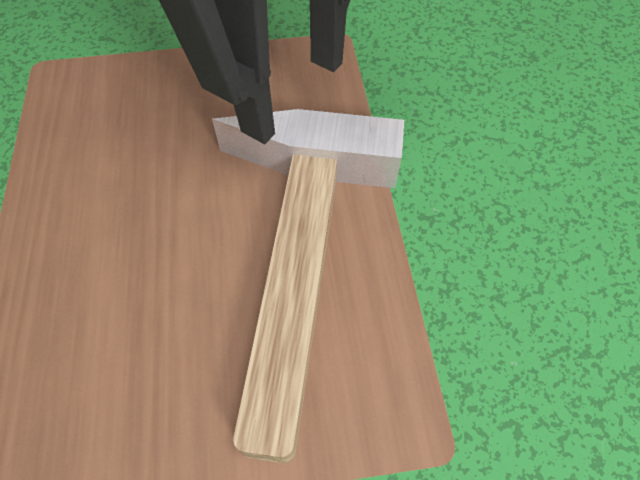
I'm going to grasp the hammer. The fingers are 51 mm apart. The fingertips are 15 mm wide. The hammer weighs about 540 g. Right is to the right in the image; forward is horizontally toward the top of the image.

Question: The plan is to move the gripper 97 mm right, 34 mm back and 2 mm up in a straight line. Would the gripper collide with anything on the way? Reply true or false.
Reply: false
